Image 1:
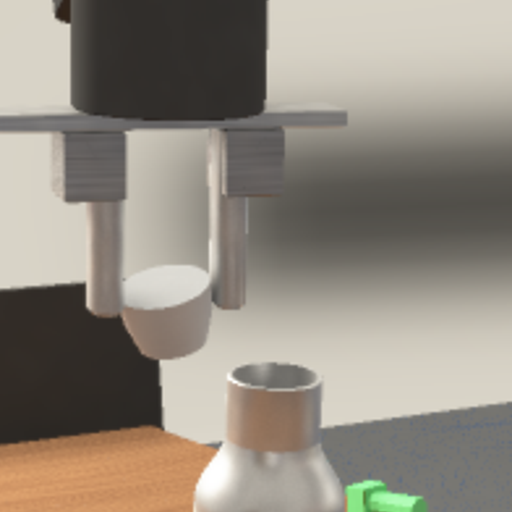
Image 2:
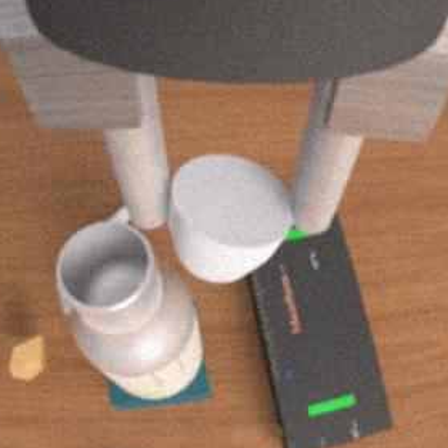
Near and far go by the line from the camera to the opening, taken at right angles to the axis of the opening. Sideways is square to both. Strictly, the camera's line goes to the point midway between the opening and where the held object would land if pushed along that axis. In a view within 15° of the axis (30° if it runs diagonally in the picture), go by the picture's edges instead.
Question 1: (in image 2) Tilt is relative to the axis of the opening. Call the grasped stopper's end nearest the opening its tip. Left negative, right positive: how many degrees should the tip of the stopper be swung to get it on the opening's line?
16°
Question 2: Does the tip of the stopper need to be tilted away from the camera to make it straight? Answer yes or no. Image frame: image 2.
yes
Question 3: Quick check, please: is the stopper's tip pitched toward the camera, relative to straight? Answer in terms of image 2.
Yes
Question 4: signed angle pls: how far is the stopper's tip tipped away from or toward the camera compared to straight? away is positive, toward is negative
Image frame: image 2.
-3°
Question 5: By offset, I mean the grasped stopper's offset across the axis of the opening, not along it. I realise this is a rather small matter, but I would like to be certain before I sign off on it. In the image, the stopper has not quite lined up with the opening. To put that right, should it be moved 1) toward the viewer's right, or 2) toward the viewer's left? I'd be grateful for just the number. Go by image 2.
2
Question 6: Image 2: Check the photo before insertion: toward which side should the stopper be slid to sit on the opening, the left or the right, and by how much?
The left, 37.8 mm
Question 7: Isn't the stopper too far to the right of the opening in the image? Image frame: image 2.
Yes
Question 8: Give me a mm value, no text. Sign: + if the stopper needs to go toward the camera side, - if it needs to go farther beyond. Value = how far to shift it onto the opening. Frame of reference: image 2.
-15.7
